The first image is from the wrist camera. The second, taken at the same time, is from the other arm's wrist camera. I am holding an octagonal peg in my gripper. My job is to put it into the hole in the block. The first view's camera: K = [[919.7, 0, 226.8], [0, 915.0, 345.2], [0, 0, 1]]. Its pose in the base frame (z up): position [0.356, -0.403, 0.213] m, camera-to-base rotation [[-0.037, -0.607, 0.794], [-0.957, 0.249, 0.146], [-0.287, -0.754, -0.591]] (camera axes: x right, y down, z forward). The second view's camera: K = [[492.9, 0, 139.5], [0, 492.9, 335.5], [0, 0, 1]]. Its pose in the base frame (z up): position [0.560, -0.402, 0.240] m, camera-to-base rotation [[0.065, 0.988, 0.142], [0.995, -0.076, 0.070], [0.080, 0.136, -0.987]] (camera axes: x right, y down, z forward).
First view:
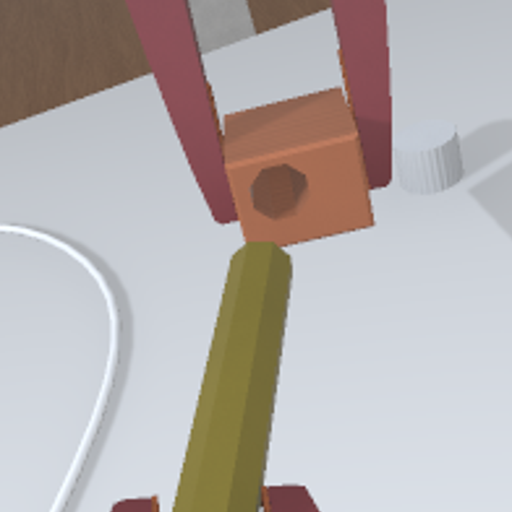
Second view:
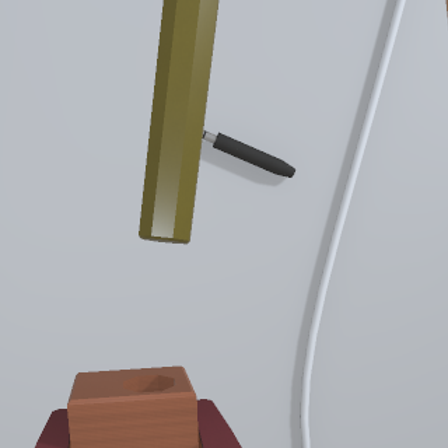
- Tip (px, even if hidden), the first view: [262, 265]
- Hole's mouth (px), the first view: [279, 192]
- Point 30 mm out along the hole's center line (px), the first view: [286, 237]
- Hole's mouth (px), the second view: [149, 383]
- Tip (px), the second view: [164, 241]
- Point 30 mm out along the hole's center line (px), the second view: [143, 292]
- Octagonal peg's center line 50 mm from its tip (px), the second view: [184, 67]
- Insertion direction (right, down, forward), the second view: [0.06, 0.97, 0.22]
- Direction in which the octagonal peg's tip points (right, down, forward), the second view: [-0.11, 0.98, 0.14]
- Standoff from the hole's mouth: 45.4 mm
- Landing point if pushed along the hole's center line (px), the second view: [170, 383]
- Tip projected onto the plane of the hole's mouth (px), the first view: [255, 193]
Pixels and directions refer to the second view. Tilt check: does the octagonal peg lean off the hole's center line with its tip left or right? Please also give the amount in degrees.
Left, 9°
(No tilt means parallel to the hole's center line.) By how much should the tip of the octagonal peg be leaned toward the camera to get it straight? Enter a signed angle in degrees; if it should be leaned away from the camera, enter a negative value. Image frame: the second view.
-5°
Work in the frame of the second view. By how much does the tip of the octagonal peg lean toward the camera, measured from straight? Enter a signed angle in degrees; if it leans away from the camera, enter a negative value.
5°
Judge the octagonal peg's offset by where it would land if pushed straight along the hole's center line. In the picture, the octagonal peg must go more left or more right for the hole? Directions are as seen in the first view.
More right
